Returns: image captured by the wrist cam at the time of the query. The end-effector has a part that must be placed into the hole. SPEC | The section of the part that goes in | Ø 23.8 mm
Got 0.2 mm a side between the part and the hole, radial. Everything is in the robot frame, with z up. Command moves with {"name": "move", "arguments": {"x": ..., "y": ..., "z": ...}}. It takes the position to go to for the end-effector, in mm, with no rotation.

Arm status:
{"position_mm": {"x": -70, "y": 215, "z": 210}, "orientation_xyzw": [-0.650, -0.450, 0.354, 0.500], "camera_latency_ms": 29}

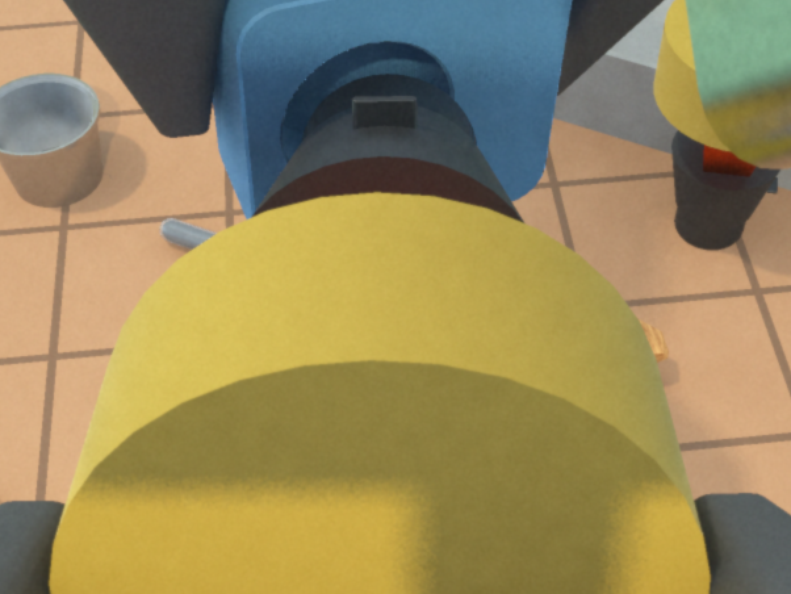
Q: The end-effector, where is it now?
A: {"x": -70, "y": 215, "z": 210}
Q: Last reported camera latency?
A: 29 ms
